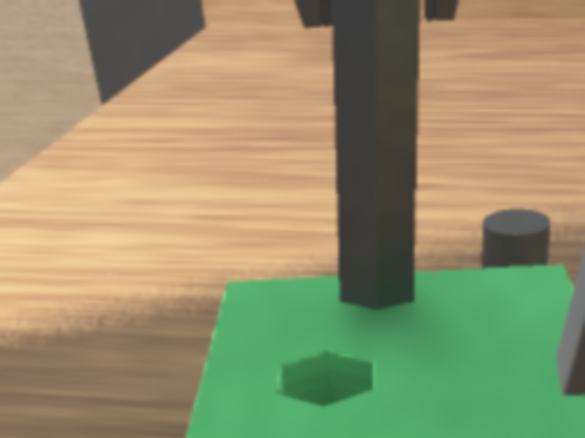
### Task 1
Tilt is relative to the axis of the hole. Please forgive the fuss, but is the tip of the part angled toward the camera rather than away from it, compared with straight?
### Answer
Yes
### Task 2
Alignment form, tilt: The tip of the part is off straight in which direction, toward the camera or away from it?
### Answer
The tip is off straight by 4.1° toward the camera.
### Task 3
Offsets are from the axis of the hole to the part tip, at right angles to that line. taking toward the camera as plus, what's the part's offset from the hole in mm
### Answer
-29 mm
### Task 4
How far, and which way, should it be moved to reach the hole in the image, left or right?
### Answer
12 mm left
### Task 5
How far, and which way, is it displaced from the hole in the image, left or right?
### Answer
12 mm right
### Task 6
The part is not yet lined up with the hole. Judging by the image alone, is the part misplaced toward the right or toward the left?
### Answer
Toward the right
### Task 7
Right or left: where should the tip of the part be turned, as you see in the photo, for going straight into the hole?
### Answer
right
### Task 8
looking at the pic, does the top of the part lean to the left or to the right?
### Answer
right
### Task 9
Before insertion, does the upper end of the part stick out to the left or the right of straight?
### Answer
right
